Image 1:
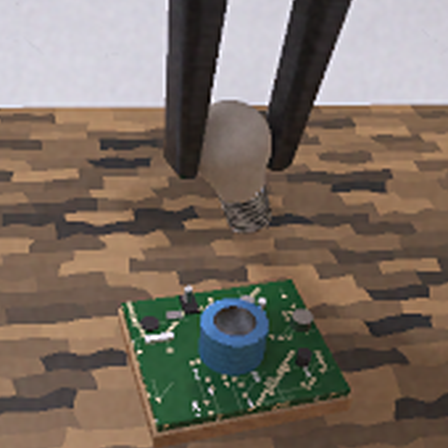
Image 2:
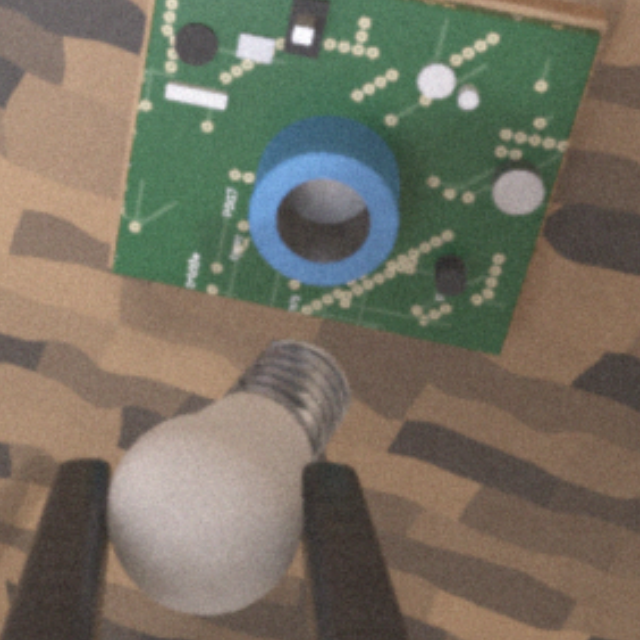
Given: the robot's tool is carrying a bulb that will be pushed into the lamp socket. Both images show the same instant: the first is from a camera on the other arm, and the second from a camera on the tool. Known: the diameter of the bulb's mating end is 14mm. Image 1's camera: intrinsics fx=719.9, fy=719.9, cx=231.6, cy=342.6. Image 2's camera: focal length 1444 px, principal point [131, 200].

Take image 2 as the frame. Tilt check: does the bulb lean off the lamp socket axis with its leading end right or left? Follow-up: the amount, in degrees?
19 degrees right
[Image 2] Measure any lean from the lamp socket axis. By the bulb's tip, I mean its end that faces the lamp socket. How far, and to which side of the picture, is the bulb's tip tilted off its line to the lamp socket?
19° to the right
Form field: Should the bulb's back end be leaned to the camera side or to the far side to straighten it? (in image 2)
The back end should be leaned 3° to the camera side.
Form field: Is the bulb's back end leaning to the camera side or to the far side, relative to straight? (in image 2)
The back end leans 3° to the far side.
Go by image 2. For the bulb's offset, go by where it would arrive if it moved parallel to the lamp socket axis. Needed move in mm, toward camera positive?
1 mm
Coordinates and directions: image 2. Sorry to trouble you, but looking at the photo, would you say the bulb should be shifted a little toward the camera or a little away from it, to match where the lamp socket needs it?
toward
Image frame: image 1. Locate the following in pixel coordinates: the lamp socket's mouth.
[235, 320]
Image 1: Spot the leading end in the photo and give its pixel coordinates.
[249, 217]
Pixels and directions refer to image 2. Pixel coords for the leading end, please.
[304, 382]
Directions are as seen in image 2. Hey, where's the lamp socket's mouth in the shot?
[322, 221]
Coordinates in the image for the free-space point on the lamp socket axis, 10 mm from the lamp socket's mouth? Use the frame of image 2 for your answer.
[319, 252]
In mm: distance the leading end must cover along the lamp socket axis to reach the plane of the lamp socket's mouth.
44 mm
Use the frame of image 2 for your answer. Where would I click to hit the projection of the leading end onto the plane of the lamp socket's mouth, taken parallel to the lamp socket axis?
[322, 226]
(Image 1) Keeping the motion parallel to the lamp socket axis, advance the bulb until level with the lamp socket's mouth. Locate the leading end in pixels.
[236, 322]
